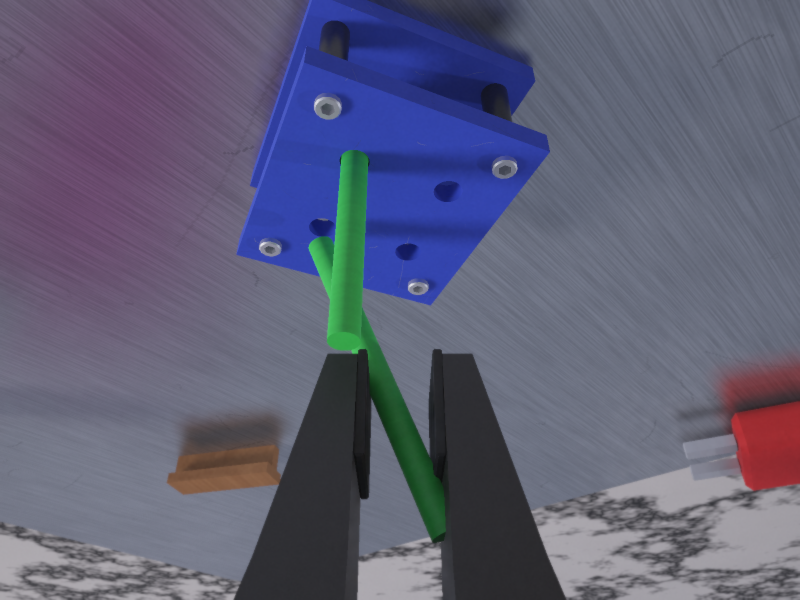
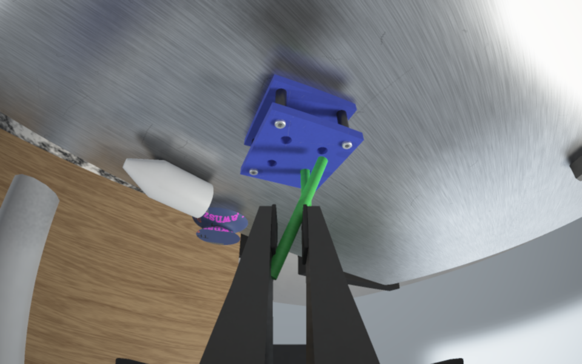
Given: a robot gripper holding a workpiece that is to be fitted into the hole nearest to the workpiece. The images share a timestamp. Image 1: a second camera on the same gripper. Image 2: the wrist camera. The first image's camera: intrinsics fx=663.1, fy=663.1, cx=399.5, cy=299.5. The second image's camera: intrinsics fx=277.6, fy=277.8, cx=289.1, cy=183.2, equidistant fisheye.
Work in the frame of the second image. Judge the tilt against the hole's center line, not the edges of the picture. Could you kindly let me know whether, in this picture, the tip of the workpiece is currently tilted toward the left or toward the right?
The tip is tilted toward the right.
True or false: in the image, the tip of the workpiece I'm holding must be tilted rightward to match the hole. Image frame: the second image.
False
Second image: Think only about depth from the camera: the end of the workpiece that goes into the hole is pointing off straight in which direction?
Away from the camera
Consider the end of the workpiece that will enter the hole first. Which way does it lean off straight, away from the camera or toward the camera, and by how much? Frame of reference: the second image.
Away from the camera, 5.9°
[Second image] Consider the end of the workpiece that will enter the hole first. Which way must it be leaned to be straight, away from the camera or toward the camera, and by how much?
Toward the camera, 5.9°
